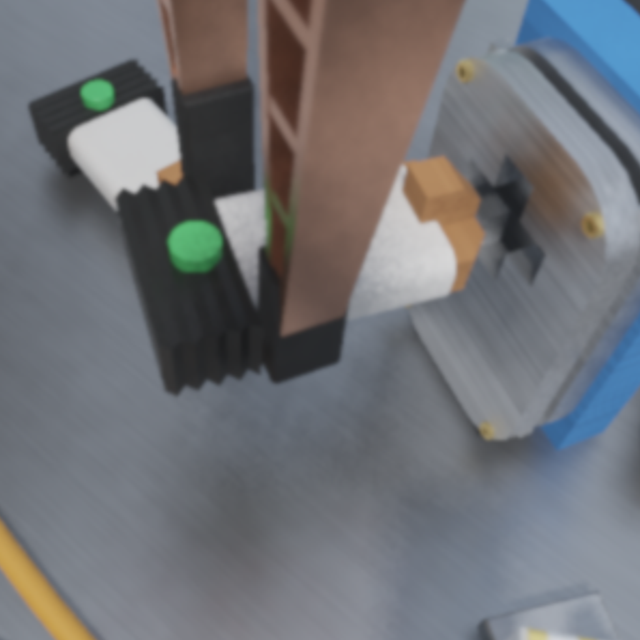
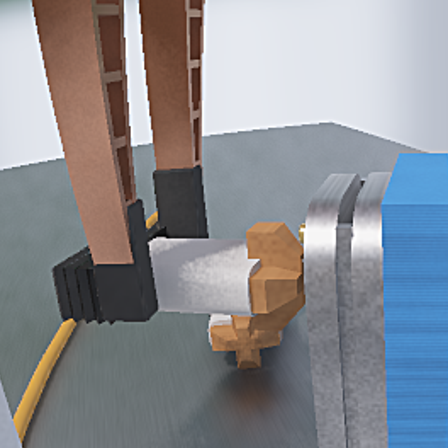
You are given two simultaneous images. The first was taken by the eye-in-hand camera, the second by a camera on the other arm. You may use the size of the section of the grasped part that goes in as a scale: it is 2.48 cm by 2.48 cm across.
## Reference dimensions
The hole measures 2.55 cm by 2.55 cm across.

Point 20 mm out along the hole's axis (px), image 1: (403, 251)
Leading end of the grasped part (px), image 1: (466, 216)
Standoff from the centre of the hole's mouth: 5.9 mm
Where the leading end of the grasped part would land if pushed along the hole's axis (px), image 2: (328, 278)
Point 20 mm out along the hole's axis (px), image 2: (245, 286)
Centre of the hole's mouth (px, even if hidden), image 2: (327, 286)
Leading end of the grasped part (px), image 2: (304, 278)
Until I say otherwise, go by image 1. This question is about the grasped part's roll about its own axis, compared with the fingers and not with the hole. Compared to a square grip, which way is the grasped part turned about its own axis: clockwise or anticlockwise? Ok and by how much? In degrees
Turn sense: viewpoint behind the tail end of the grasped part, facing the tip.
0°
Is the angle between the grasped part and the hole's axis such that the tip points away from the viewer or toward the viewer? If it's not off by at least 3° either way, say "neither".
neither
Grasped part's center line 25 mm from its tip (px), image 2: (208, 274)
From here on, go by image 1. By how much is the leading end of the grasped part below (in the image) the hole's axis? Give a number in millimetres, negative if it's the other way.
-2.6
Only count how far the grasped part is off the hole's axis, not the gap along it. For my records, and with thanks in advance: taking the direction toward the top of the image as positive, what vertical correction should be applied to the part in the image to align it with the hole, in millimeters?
-2.6 mm
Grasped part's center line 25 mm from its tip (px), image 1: (338, 246)
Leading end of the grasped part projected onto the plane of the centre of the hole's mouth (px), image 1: (494, 207)
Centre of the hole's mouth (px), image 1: (500, 220)
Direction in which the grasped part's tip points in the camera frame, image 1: [0.95, -0.24, 0.19]
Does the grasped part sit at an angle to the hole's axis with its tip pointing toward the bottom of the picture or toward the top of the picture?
Down
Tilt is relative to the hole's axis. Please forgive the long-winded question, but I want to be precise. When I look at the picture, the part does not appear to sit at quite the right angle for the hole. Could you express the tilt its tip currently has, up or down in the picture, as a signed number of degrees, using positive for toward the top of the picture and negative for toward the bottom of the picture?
-4°
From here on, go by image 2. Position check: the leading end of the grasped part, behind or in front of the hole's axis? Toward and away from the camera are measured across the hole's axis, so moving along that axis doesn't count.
Behind
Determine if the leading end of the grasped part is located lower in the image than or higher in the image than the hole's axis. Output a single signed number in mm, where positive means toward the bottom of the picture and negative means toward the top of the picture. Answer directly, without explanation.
-1.8
